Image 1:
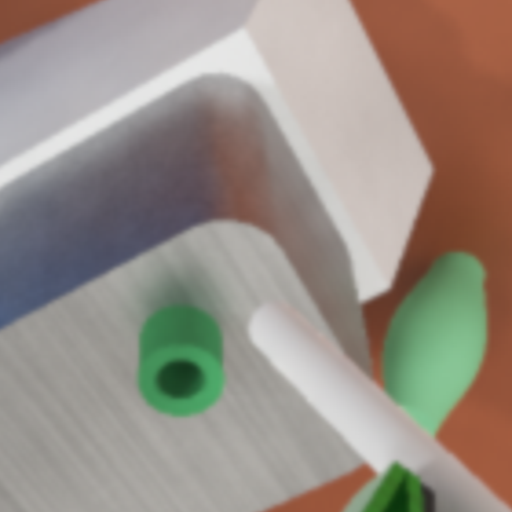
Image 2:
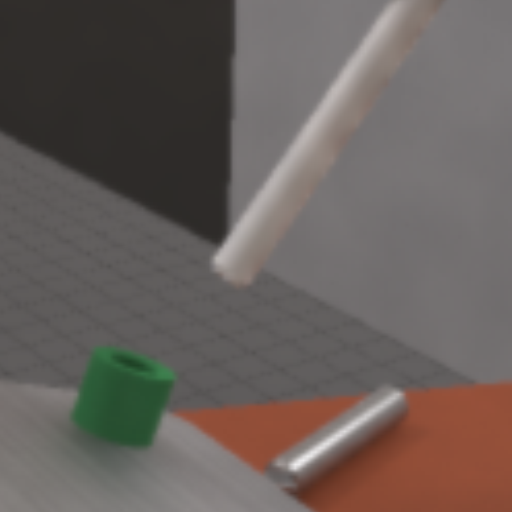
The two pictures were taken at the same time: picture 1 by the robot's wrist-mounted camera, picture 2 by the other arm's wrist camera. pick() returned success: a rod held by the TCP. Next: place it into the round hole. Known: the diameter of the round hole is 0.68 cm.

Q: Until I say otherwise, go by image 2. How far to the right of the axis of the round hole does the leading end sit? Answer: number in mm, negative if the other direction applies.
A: 8.5
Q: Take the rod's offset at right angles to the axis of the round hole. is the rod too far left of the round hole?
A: no
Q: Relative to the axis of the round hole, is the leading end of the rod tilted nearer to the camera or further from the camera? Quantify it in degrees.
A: 14.0° nearer
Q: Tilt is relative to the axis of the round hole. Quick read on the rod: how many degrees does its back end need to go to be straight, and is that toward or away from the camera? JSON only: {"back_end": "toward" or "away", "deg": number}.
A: {"back_end": "toward", "deg": 14.0}
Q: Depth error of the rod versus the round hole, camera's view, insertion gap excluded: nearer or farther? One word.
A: farther
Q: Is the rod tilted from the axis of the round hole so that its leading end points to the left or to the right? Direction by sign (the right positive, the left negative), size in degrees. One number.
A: -15.0
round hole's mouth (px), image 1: (181, 381)
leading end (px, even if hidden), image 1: (271, 323)
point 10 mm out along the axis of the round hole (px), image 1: (181, 423)
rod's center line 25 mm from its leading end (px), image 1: (348, 399)
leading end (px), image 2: (226, 278)
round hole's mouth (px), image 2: (134, 363)
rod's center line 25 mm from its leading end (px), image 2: (320, 141)
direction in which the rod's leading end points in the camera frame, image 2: [-0.57, 0.82, 0.04]
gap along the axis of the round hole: 12.7 mm
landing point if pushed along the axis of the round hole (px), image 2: (198, 355)
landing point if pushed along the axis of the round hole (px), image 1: (266, 272)
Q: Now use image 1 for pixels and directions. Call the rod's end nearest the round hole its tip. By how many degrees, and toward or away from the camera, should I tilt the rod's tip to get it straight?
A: 10.4 degrees, toward the camera.
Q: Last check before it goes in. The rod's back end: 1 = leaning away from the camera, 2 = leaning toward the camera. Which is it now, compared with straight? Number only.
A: 2
